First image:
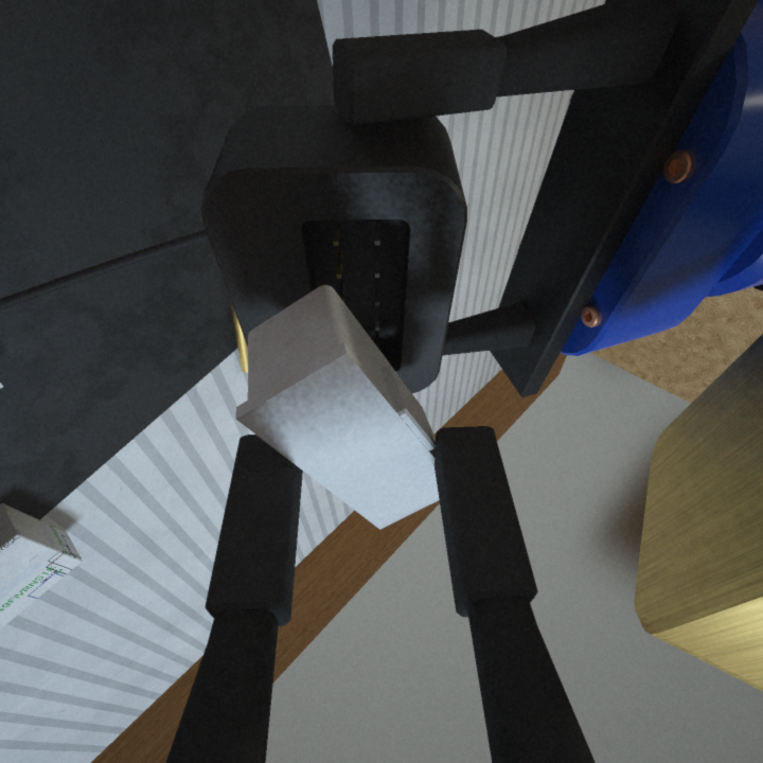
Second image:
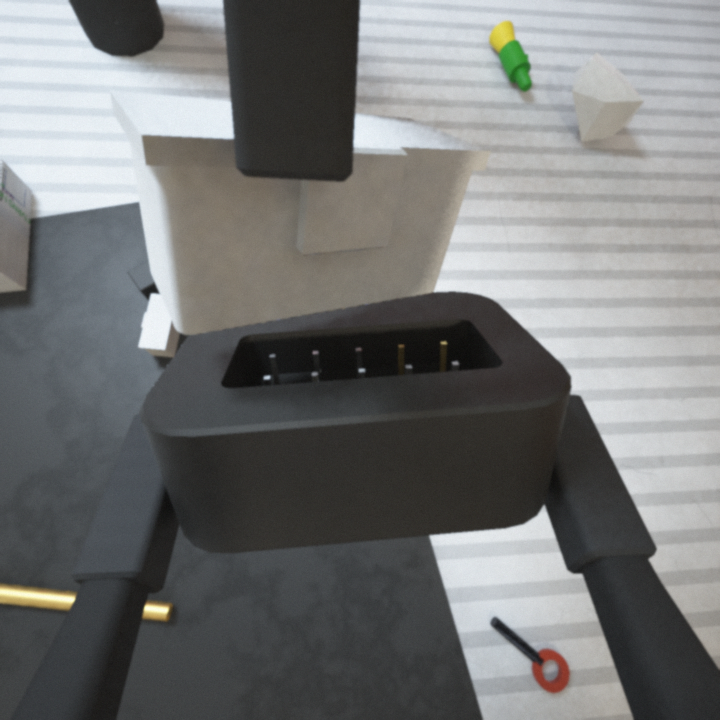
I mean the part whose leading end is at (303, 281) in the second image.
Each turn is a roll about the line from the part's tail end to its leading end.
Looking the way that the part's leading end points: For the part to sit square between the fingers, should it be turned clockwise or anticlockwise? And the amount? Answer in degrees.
29° clockwise
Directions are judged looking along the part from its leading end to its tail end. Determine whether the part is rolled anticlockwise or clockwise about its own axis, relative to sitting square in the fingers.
clockwise
